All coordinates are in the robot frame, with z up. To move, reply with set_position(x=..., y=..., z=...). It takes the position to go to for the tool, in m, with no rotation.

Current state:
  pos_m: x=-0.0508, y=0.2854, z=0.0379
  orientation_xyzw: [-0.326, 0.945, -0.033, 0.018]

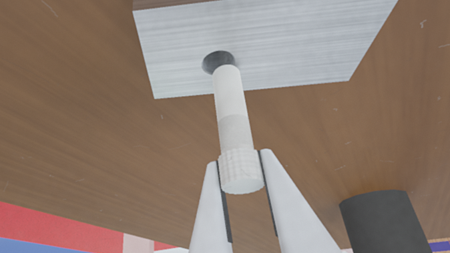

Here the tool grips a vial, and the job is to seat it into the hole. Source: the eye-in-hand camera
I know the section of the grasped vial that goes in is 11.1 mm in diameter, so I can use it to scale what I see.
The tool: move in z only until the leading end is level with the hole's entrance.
set_position(x=-0.0508, y=0.2854, z=0.0365)
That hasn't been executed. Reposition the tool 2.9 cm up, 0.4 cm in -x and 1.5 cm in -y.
set_position(x=-0.0548, y=0.2704, z=0.0669)
